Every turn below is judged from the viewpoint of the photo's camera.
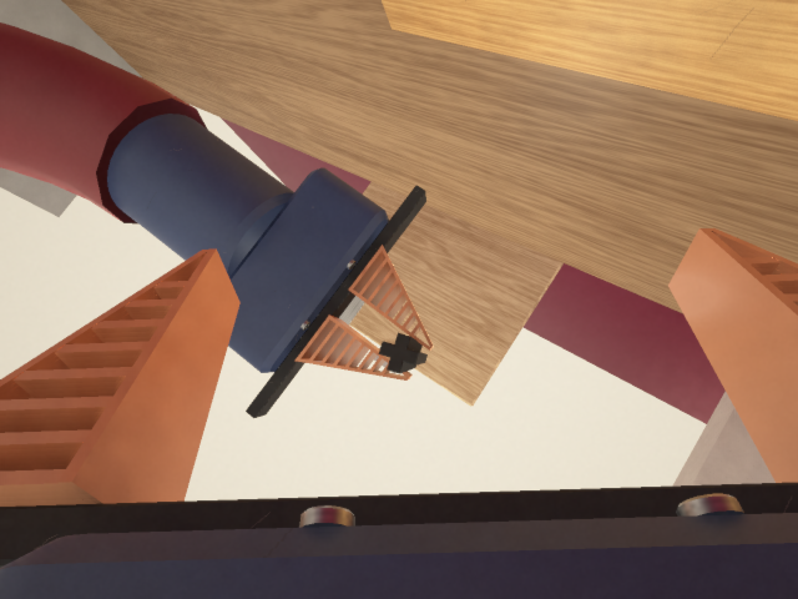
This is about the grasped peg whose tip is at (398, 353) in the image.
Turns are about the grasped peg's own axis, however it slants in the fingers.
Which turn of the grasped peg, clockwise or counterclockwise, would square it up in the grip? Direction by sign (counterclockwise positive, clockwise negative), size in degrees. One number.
-19.8
